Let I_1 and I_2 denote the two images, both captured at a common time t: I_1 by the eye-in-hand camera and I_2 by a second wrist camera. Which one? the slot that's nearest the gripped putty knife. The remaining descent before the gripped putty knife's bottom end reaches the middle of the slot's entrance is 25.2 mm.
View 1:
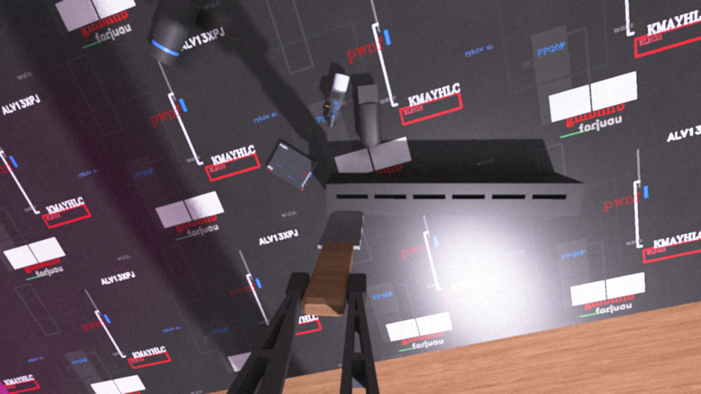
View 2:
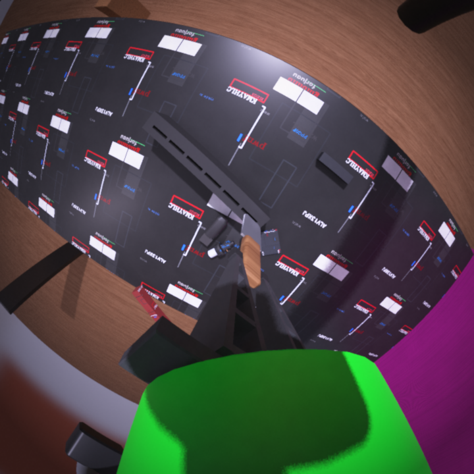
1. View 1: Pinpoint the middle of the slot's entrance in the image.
[352, 196]
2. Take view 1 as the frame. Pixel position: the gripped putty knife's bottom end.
[348, 211]
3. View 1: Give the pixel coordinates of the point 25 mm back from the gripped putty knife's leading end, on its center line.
[345, 221]
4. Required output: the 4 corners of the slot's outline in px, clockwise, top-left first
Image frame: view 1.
[336, 194], [367, 194], [367, 198], [336, 198]
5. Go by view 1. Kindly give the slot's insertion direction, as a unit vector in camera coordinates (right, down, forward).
[0.06, -0.29, 0.96]
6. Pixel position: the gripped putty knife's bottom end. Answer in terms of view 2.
[252, 219]
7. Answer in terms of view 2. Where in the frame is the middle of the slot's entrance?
[249, 215]
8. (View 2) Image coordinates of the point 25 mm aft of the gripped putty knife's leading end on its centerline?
[252, 226]
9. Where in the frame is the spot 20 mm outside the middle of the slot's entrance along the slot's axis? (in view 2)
[248, 220]
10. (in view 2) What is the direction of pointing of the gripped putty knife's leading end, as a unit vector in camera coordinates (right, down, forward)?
[0.08, -0.43, 0.90]
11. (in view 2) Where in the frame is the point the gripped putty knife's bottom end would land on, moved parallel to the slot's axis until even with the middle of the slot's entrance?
[253, 213]
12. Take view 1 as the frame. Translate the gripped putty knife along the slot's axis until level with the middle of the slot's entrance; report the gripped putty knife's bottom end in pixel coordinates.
[350, 202]
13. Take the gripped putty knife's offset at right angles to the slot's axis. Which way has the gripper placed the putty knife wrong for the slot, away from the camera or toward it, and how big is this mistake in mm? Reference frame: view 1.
Away from the camera, 6 mm.
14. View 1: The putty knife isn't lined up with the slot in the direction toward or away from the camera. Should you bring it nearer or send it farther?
Nearer
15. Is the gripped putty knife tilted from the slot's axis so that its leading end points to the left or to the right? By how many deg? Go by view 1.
Right, 1.2 degrees
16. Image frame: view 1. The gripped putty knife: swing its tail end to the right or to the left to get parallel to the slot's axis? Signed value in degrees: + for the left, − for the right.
-1.2
